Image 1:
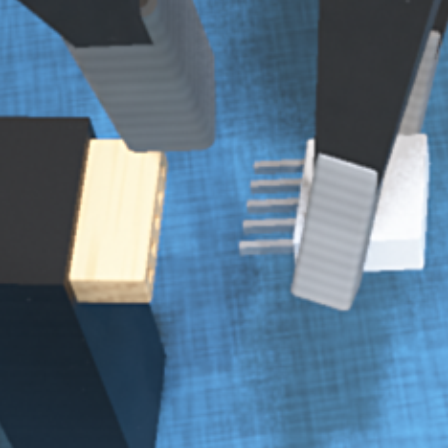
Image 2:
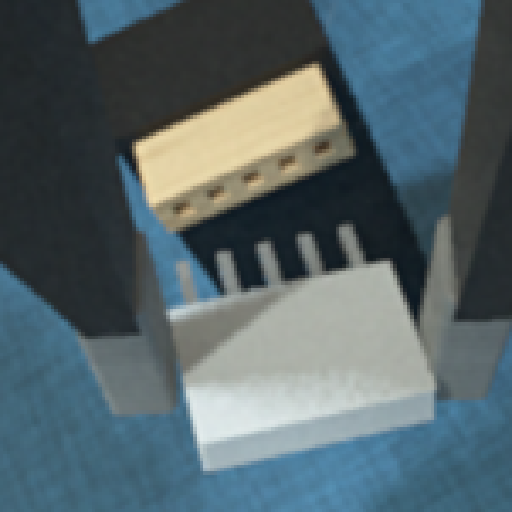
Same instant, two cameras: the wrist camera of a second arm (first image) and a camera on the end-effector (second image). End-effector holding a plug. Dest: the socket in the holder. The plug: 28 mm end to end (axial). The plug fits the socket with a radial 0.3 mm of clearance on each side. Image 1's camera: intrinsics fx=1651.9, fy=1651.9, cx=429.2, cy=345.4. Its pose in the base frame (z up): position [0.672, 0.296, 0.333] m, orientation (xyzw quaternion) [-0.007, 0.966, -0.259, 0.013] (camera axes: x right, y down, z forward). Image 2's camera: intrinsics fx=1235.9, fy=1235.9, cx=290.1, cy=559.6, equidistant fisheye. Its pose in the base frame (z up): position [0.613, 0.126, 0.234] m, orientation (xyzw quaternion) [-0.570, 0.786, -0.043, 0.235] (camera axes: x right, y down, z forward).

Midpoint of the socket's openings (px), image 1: [156, 219]
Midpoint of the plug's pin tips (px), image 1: [247, 207]
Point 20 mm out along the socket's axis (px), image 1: [279, 220]
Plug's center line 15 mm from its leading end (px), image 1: [340, 203]
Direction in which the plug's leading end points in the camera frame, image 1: [-1.00, 0.04, 0.08]
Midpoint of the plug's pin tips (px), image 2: [263, 247]
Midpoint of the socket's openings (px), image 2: [252, 179]
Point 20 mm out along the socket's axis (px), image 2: [289, 293]
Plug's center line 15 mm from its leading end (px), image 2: [292, 338]
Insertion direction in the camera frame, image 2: [-0.24, -0.88, 0.42]
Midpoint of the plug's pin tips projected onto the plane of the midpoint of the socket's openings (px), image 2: [236, 160]
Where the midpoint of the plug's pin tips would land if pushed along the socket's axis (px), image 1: [151, 206]

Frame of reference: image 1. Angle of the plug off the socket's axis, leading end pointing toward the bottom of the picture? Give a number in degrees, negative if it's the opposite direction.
+3

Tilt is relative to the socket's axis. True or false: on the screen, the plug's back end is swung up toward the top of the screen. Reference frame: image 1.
True

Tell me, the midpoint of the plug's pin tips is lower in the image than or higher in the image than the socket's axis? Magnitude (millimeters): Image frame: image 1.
2.1 mm higher

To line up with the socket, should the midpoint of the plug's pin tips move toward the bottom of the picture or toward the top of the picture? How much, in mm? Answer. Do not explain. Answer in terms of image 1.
2.1 mm down

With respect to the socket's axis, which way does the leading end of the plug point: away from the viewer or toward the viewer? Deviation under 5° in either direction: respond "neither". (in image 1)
neither

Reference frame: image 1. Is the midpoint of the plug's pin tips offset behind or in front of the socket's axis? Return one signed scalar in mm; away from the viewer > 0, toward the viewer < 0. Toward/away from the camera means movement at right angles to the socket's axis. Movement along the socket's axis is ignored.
-4.1

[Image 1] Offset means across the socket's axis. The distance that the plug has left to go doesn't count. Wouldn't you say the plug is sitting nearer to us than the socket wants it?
Yes

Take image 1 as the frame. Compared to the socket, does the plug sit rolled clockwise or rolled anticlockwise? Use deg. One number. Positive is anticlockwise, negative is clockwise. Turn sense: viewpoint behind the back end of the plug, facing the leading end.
-16

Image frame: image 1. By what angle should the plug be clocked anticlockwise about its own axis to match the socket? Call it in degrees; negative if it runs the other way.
+16
